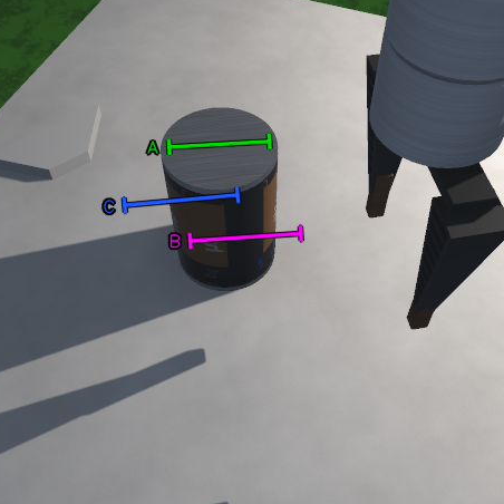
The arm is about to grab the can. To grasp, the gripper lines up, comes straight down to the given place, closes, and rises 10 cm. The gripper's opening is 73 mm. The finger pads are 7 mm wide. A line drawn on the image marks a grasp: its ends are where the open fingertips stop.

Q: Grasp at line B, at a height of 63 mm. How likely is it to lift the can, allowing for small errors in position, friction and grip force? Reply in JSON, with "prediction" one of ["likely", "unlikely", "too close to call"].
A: {"prediction": "unlikely"}
